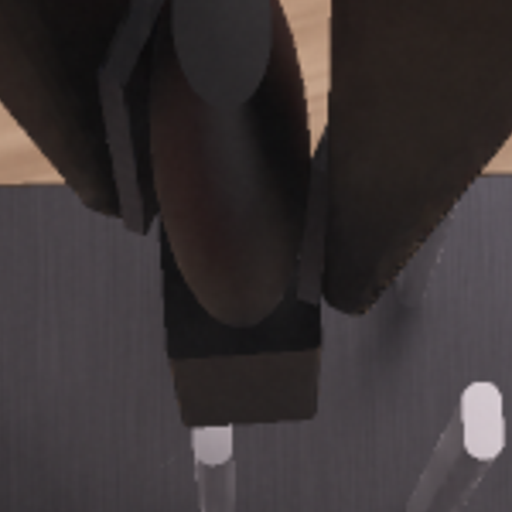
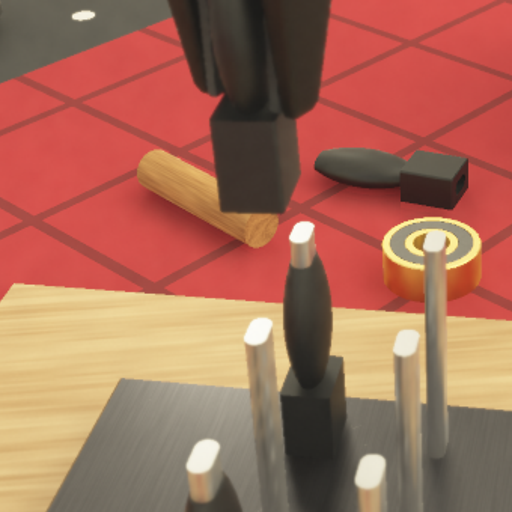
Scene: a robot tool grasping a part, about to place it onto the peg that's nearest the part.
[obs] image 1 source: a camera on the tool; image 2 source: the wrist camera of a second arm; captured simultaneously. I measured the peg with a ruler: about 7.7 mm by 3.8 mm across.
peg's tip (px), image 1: (212, 426)
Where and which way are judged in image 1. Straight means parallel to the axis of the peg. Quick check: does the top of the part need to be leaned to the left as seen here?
No.
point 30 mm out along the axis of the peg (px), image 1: (205, 324)
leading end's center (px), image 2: (261, 193)
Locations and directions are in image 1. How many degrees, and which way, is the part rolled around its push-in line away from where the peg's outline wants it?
2° counterclockwise.
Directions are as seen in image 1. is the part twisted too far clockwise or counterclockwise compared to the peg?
counterclockwise
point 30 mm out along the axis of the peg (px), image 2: (243, 179)
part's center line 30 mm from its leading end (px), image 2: (243, 18)
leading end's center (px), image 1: (243, 336)
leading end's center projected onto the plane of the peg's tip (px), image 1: (242, 429)
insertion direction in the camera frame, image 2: [0.01, 0.86, 0.51]
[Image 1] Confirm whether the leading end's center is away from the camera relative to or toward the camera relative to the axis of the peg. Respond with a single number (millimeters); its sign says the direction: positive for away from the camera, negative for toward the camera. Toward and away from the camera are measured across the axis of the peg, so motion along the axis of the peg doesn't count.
-0.4
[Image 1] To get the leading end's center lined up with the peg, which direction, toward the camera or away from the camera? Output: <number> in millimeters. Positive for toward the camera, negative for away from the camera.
-0.4
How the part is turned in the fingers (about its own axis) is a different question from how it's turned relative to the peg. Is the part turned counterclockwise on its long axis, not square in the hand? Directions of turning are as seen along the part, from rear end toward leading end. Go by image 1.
yes
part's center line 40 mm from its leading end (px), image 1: (225, 70)
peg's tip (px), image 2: (258, 330)
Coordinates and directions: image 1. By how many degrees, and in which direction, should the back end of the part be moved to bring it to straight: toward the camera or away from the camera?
2°, toward the camera
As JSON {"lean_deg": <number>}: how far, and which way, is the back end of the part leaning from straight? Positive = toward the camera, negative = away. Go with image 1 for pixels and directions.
{"lean_deg": -2}
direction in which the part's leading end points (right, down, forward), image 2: [0.03, 0.87, 0.48]
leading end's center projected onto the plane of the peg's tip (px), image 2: (274, 333)
